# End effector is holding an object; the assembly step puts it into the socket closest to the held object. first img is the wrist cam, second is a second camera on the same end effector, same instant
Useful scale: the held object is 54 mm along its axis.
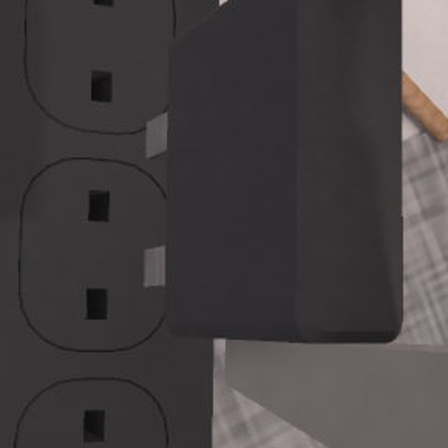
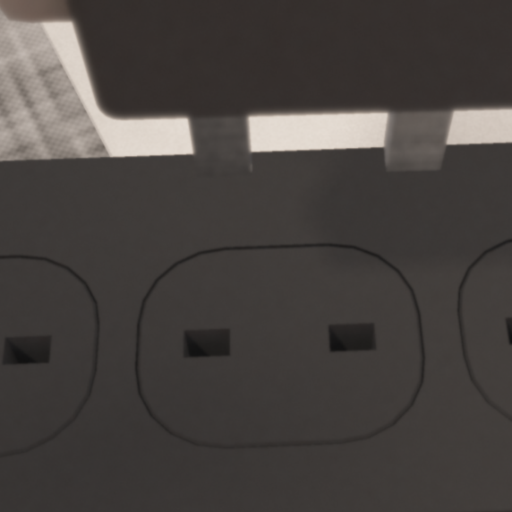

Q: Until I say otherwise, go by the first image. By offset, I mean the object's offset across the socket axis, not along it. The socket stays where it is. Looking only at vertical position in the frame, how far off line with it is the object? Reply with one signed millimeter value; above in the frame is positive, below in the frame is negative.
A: +6 mm
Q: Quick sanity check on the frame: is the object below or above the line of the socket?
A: Above
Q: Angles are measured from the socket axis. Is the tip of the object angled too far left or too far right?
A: Too far left
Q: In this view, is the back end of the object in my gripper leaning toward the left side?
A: No
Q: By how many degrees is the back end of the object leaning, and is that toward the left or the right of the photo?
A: 7°, toward the right.
